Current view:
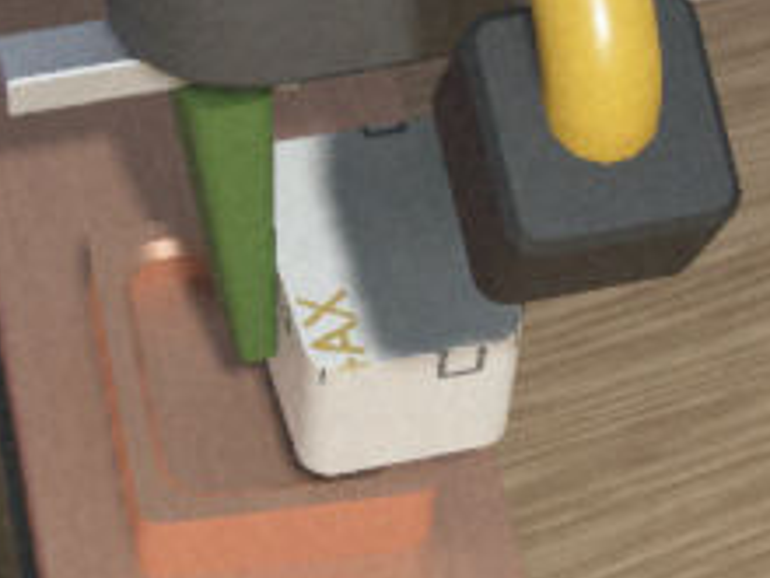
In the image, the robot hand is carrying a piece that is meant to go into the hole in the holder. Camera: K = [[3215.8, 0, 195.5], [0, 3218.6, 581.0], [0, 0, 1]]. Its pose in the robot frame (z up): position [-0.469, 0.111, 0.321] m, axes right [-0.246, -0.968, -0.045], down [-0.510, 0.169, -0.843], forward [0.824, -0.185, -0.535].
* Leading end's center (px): (371, 348)
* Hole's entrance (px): (259, 356)
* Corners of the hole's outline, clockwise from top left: (126, 254), (341, 229), (398, 463), (173, 491)
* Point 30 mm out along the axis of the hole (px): (268, 241)
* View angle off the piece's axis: 38°
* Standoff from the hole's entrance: 3.7 mm
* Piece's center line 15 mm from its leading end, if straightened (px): (378, 291)
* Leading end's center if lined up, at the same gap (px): (260, 343)
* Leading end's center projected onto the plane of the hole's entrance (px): (370, 361)
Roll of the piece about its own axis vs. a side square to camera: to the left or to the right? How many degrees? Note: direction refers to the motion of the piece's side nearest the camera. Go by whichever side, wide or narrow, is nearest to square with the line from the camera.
20° right
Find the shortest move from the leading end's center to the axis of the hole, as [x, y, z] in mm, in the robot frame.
[4.8, 17.4, 1.5]
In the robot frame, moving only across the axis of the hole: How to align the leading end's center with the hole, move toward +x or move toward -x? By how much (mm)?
4.8 mm +x
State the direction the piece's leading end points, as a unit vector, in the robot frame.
[0.41, -0.05, -0.91]
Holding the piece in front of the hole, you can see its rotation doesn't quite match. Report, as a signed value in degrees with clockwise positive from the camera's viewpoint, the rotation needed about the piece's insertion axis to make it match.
+4 degrees
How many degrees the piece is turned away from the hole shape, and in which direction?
4° counterclockwise
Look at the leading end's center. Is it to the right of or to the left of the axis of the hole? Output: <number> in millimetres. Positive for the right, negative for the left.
18.0
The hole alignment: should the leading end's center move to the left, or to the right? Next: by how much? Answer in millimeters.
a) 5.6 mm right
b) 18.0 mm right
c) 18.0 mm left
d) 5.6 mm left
c
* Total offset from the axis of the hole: 18.1 mm
